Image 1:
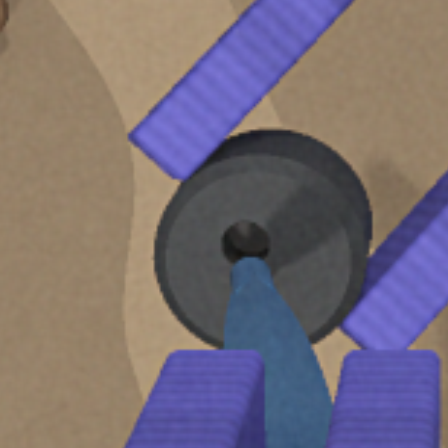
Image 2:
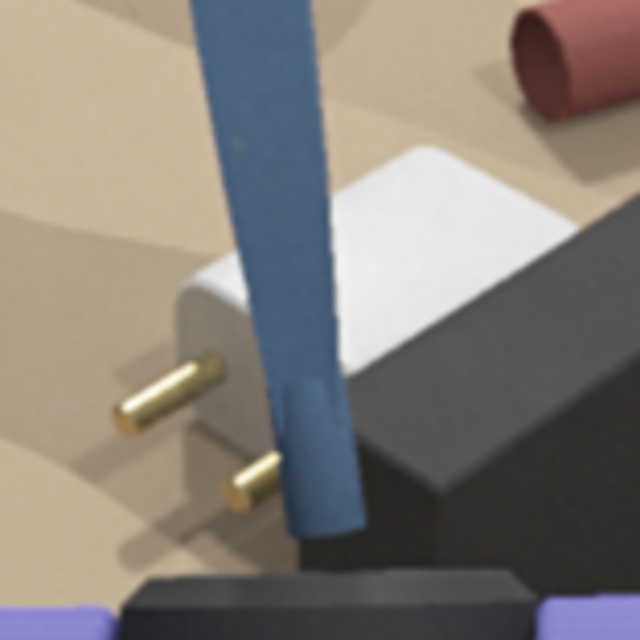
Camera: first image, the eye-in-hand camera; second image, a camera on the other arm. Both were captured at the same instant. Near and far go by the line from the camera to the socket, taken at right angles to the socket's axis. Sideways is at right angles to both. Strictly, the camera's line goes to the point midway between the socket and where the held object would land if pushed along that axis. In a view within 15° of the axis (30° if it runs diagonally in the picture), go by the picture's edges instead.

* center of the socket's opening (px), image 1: (245, 245)
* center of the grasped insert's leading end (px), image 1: (250, 276)
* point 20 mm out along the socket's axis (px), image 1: (223, 296)
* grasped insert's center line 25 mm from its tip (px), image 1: (266, 344)
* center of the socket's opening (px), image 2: (368, 572)
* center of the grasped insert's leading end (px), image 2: (326, 531)
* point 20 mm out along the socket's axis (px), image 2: (367, 236)
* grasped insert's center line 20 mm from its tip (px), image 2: (279, 200)
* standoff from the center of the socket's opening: 2.5 mm
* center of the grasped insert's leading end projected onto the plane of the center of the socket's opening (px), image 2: (327, 573)
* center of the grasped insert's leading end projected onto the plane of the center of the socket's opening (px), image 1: (252, 270)

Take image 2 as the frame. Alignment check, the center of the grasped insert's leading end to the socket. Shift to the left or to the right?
right

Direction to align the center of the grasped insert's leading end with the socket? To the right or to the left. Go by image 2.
right

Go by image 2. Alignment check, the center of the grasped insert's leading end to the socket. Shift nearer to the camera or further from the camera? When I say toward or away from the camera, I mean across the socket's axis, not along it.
nearer

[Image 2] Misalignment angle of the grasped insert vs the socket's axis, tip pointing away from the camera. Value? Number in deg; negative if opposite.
6.5

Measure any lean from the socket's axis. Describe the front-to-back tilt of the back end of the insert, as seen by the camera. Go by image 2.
Leaning toward the camera
